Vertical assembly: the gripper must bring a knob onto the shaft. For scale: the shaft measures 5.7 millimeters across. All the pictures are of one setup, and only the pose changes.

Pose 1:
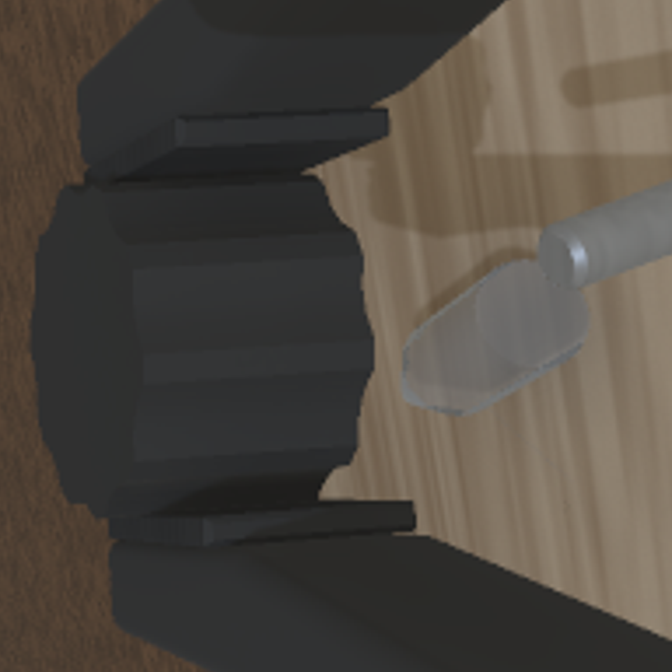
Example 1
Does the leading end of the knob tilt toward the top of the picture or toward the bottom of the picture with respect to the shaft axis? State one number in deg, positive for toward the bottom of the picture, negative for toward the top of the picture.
+16
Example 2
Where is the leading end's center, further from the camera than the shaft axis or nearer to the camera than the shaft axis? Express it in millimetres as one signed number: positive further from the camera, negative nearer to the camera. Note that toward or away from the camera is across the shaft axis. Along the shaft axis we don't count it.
-2
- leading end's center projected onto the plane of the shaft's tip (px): (566, 235)

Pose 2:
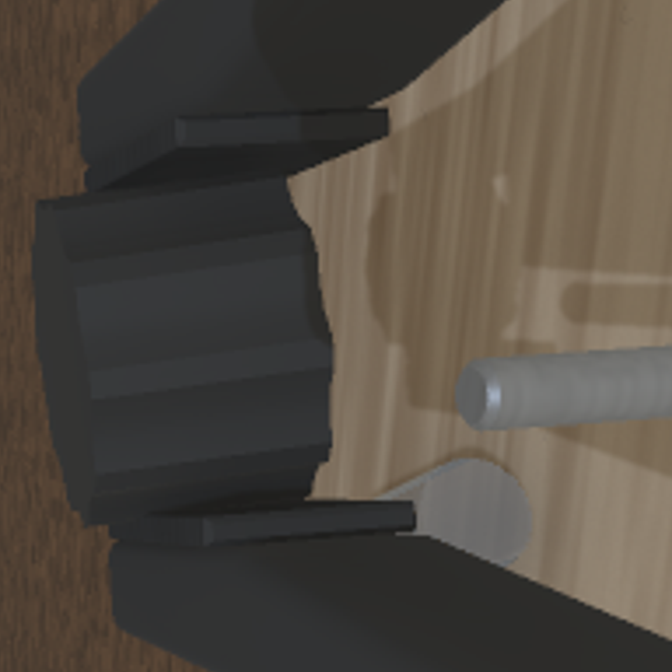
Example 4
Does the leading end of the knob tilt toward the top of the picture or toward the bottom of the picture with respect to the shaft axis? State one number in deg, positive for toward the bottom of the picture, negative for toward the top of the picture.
-4
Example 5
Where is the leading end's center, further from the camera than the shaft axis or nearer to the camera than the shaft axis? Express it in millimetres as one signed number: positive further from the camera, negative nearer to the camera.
+1
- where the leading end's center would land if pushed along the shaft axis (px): (462, 320)

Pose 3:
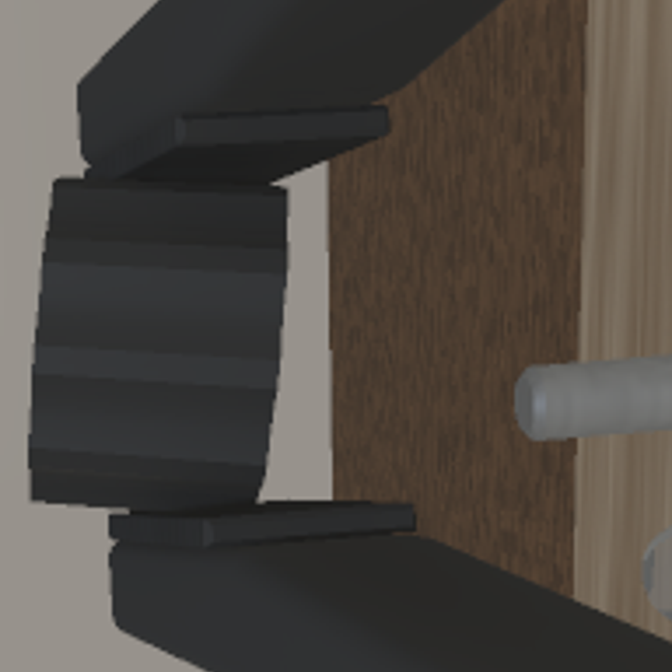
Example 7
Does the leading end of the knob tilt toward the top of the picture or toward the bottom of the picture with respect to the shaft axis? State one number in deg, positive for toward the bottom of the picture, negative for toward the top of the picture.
+9
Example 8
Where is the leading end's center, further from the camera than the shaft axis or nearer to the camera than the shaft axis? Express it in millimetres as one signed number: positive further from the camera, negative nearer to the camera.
-3
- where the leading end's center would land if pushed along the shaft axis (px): (530, 329)

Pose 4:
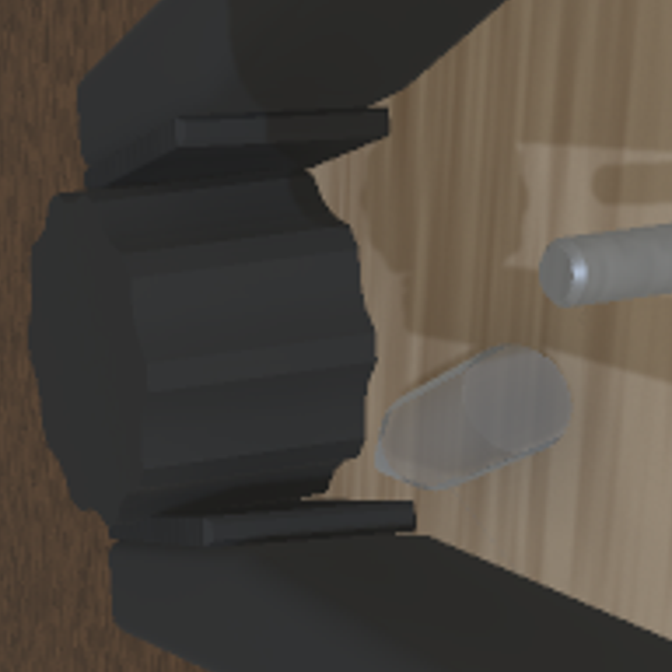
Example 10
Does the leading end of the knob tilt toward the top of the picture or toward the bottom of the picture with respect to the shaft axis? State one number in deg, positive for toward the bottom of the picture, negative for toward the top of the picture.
0
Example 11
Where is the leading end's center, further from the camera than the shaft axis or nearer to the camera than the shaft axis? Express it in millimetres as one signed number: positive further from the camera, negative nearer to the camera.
-3
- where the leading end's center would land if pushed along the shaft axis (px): (580, 291)

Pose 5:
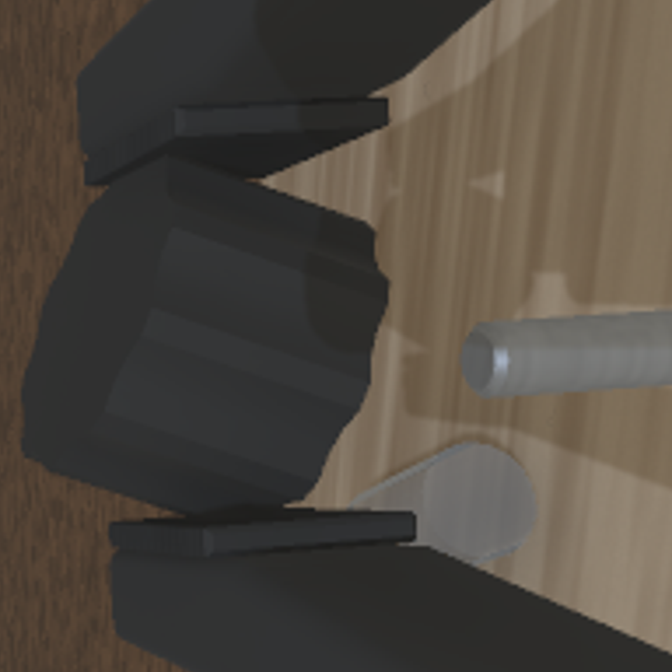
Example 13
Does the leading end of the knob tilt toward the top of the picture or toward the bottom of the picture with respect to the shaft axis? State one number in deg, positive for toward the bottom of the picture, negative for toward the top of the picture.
+22
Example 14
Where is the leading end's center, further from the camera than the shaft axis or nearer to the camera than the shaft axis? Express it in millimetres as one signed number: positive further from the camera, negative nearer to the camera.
+7
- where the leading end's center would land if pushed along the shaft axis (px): (428, 367)

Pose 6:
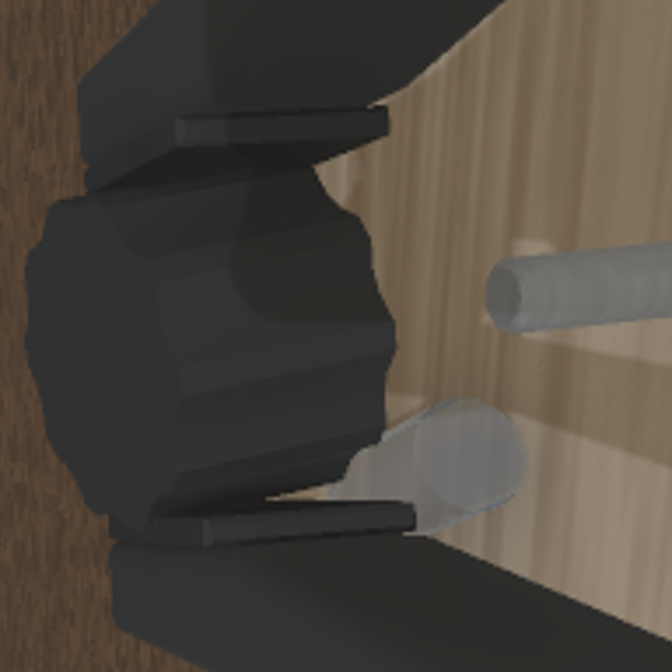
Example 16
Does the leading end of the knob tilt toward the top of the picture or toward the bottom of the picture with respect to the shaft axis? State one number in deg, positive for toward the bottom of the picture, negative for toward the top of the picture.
-6
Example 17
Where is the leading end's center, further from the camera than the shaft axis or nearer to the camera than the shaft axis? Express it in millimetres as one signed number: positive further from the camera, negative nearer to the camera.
+8
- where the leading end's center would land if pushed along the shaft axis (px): (443, 307)
